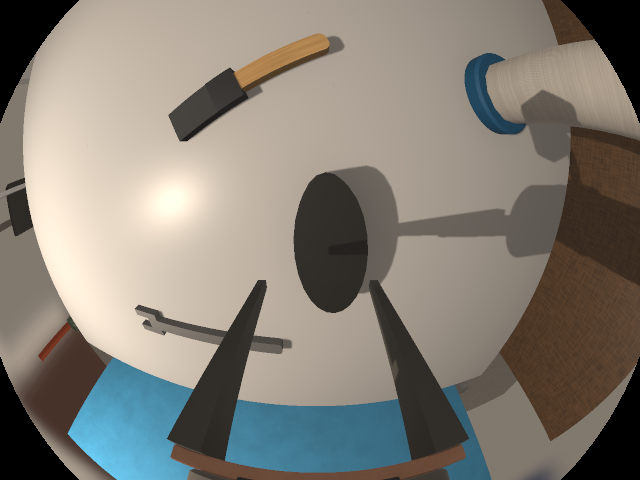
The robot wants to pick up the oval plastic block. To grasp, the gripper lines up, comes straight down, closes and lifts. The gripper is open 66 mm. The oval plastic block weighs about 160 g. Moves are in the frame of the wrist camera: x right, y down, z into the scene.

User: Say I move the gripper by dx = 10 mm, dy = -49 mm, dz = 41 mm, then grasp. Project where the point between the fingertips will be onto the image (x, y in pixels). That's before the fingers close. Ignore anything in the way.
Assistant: (331, 214)

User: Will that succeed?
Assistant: Yes.

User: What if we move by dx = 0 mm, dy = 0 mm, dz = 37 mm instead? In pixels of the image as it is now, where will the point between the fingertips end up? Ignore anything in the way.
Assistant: (318, 274)

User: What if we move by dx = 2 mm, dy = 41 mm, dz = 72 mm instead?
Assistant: (320, 309)
